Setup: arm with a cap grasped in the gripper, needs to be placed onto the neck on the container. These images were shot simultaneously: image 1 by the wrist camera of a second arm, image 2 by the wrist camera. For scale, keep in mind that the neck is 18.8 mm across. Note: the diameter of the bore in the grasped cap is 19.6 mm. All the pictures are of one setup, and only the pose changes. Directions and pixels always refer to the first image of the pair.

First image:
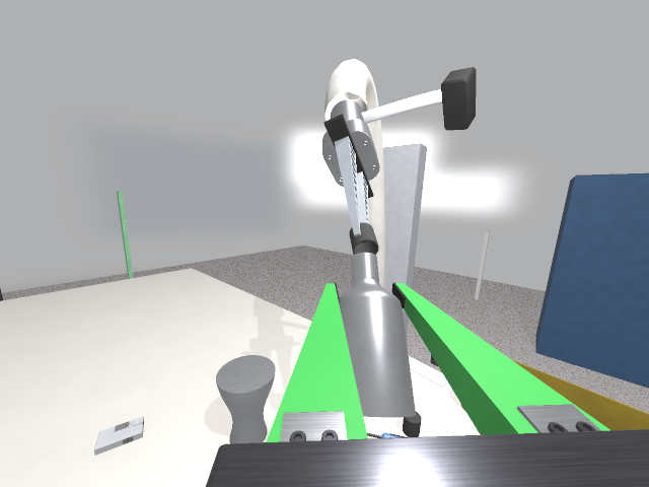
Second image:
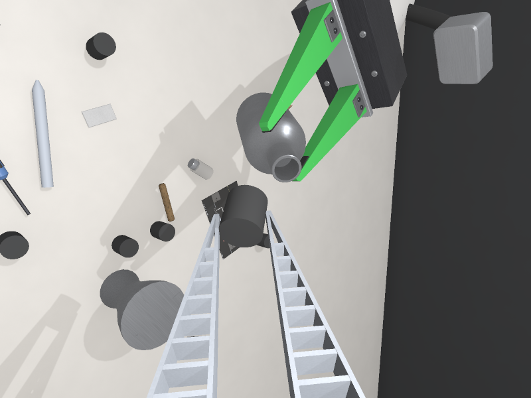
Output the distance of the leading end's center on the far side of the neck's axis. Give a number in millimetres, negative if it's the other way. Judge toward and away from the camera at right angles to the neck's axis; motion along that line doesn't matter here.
27.3

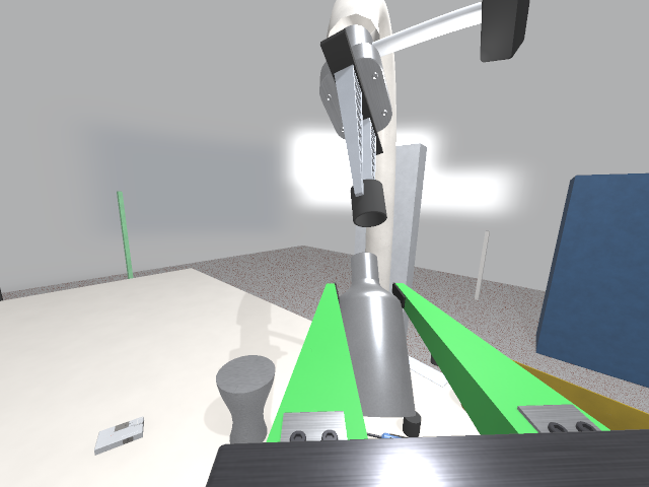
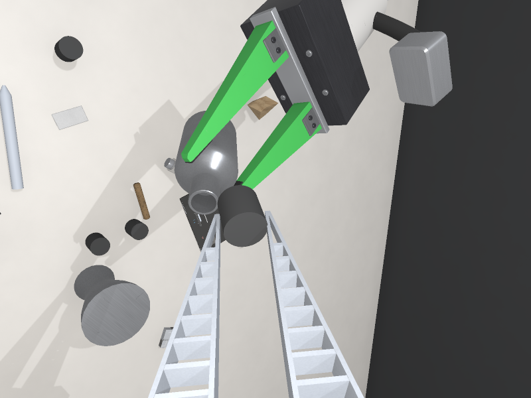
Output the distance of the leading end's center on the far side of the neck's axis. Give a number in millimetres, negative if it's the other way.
-23.0

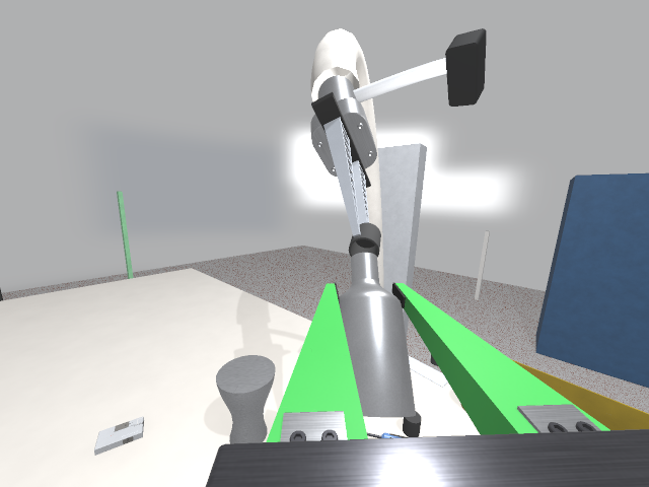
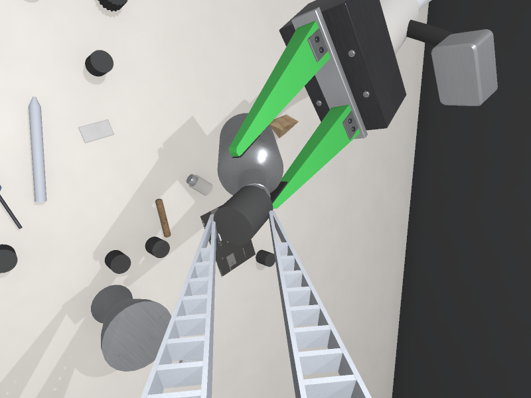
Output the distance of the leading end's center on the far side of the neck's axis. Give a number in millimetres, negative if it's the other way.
0.0
